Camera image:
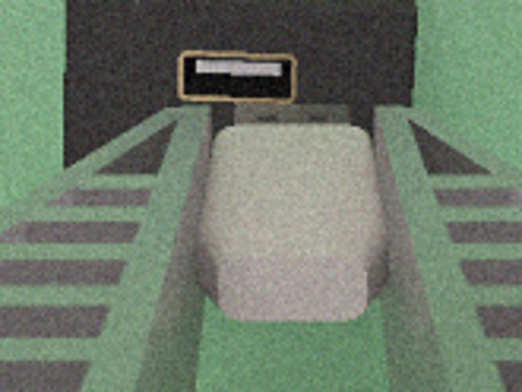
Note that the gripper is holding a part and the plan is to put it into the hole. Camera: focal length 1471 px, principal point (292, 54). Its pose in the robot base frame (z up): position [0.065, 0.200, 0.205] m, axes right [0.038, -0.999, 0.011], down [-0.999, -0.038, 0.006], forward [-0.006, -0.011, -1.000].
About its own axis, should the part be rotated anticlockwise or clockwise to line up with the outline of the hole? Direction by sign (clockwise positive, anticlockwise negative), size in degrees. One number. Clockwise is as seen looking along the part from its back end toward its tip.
2.3
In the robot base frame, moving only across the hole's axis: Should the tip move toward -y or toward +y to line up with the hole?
+y
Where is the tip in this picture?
(292, 123)
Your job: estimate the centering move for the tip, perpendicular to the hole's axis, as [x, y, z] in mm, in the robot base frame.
[2.3, 6.3, 0.5]
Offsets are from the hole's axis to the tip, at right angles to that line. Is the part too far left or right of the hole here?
right
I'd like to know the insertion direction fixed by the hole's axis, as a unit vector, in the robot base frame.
[0.22, 0.00, -0.97]
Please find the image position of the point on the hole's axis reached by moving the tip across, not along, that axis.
(234, 100)
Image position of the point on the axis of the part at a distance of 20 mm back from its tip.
(292, 183)
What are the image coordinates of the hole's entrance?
(237, 77)
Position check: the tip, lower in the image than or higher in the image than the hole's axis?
lower
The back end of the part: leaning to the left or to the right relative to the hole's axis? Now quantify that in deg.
0.0°
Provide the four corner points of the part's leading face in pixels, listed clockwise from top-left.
(236, 103), (348, 103), (348, 144), (236, 144)
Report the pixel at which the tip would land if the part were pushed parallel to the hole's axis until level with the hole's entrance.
(292, 99)
